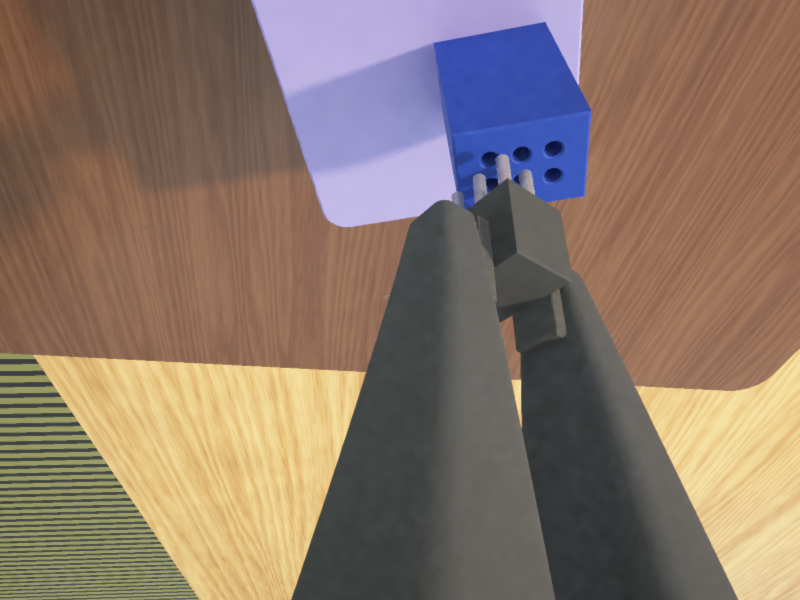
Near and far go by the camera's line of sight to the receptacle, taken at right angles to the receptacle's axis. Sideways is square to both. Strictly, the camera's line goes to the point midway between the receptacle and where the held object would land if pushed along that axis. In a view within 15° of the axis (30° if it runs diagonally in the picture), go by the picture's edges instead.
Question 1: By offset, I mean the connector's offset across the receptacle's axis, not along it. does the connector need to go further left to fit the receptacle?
no

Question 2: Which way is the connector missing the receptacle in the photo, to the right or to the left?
It's missing it to the left.

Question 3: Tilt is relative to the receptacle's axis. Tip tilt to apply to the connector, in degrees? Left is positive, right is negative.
+6°

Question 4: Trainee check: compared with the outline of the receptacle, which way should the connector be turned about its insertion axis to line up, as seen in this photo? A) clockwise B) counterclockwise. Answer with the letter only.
A

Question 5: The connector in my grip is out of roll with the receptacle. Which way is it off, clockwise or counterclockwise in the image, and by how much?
Counterclockwise, by 43°.

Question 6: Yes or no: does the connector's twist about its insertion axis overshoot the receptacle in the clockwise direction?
No

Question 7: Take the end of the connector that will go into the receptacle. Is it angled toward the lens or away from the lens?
Toward the lens

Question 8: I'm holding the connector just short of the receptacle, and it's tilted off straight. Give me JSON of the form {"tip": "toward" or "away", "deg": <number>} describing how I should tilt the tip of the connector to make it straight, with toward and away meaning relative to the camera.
{"tip": "away", "deg": 8}
